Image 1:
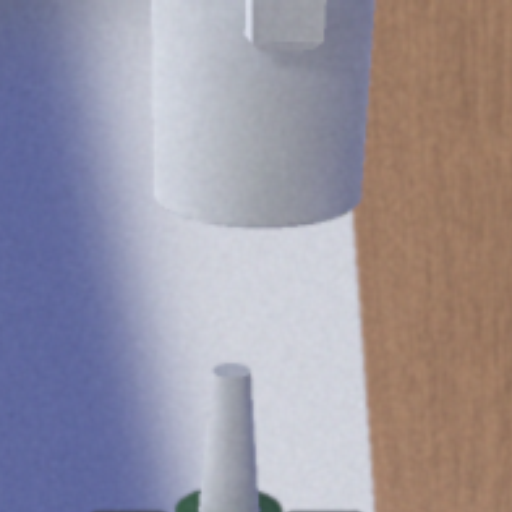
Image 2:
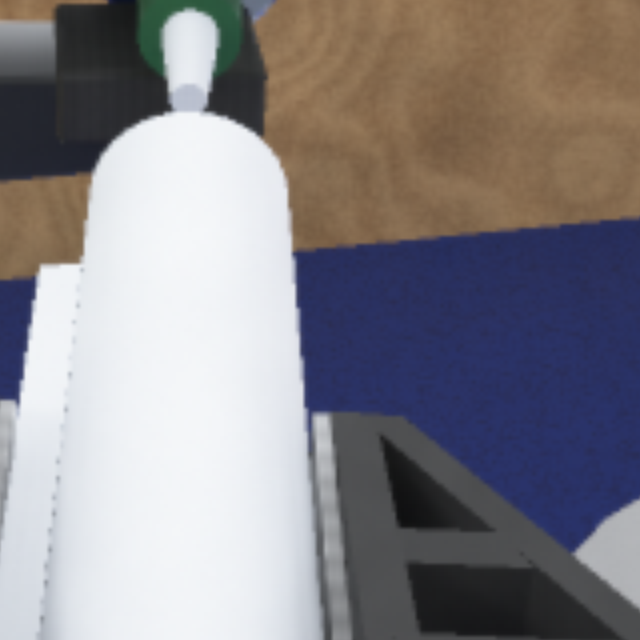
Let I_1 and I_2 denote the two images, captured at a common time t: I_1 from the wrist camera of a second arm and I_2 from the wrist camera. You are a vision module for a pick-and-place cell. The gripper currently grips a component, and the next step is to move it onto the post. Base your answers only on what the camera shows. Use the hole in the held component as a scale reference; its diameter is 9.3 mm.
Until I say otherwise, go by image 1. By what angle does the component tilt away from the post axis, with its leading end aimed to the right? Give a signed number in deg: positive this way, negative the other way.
0

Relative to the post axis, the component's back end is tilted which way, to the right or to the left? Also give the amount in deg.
0 degrees

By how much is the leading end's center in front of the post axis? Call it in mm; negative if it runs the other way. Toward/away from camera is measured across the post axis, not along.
-0.2

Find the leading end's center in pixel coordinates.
(257, 199)

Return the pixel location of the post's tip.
(231, 370)

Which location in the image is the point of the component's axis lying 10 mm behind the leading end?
(262, 26)

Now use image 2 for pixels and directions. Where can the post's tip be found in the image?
(188, 100)

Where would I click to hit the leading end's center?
(188, 197)

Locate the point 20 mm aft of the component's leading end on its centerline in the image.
(185, 376)

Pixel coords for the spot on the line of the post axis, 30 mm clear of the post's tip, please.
(184, 342)

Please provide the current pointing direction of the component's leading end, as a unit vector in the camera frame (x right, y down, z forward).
[0.07, -0.52, 0.85]

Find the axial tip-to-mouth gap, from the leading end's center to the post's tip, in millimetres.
11.3

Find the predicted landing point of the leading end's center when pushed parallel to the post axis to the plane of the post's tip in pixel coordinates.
(189, 118)

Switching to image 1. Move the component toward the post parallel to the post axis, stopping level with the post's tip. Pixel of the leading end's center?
(252, 369)
